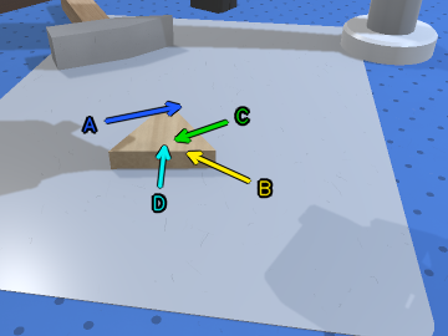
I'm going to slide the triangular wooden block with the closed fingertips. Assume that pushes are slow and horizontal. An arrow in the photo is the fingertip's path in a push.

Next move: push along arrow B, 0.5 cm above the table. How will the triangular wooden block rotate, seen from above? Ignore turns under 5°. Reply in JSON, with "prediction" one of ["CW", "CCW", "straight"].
{"prediction": "CCW"}
